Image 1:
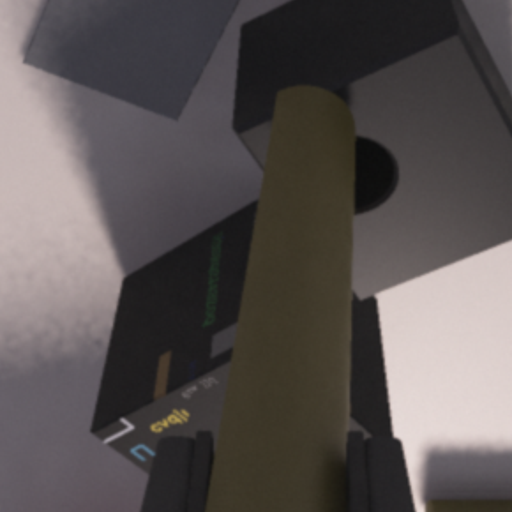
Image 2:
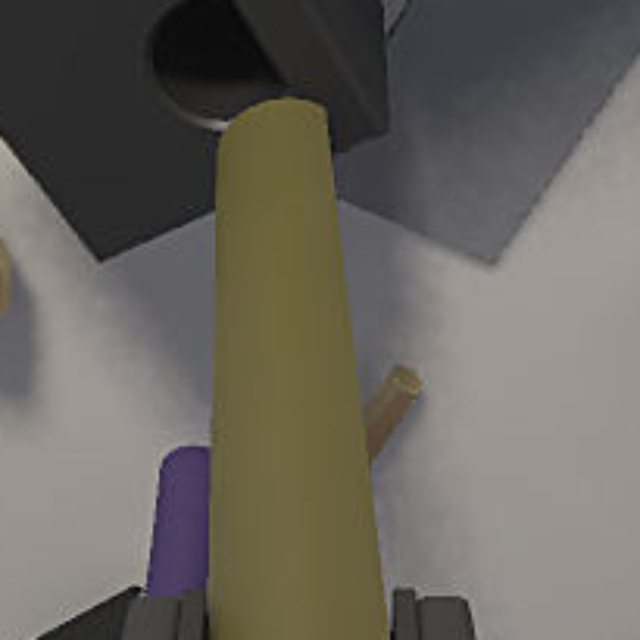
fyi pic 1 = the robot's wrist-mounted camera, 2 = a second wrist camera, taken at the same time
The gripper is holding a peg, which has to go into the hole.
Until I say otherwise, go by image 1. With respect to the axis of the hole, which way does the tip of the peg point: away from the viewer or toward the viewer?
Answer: Away

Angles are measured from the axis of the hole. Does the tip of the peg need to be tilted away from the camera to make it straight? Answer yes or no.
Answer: no

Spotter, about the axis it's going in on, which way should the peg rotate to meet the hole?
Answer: Counterclockwise

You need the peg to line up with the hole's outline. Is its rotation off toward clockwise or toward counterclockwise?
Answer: It's off toward clockwise.

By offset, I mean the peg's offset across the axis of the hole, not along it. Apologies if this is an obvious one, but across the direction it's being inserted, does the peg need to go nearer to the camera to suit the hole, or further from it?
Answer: further

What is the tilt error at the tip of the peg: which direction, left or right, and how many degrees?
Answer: Right, 5°

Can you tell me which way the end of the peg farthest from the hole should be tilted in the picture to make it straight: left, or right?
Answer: Right

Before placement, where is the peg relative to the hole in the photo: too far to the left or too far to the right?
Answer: It's too far to the left.

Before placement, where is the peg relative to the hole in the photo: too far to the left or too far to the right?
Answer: It's too far to the left.
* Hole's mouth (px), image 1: (347, 176)
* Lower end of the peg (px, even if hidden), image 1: (306, 124)
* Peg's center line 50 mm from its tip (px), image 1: (287, 293)
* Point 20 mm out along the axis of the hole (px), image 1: (353, 238)
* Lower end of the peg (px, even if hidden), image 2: (285, 152)
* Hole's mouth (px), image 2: (222, 63)
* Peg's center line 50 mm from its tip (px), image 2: (301, 391)
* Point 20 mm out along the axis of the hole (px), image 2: (208, 132)
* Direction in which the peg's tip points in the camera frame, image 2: [-0.07, -0.48, 0.88]
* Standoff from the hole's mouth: 1 mm
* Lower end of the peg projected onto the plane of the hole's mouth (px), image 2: (285, 149)
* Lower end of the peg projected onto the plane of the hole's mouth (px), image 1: (306, 122)

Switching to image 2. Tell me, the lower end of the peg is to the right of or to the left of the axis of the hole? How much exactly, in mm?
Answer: Right, 12 mm

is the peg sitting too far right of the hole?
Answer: yes
